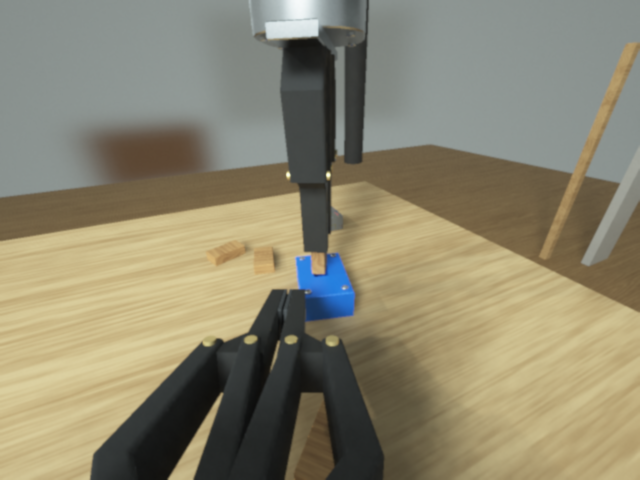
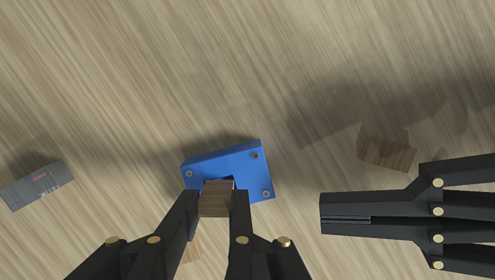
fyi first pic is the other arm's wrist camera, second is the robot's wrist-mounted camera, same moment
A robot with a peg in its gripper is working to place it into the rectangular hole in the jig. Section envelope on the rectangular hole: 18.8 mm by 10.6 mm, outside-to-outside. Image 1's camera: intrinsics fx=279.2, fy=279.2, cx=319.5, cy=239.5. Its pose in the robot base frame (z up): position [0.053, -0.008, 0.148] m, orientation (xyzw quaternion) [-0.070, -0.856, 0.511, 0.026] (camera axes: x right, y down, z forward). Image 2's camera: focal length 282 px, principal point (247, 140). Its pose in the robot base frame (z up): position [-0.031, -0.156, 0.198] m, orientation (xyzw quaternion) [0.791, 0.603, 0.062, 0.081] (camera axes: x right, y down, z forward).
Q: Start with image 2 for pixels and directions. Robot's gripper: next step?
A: Roll the peg 15 degrees counterclockwise, as seen from its tail end. Then slide it straight in.
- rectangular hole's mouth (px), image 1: (319, 268)
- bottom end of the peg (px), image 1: (319, 267)
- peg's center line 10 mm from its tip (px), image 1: (319, 256)
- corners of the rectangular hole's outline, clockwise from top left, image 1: (311, 263), (324, 261), (328, 274), (314, 276)
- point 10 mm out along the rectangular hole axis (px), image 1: (319, 258)
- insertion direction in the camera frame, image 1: [0.03, 0.88, 0.48]
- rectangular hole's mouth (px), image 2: (220, 186)
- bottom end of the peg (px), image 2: (220, 186)
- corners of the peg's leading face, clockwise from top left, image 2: (206, 179), (234, 179), (234, 194), (206, 194)
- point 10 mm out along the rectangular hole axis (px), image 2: (218, 191)
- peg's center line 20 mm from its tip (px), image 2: (217, 199)
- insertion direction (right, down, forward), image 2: [0.00, -0.20, 0.98]
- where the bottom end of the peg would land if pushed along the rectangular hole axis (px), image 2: (220, 186)
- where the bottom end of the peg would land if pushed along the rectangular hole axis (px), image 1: (319, 268)
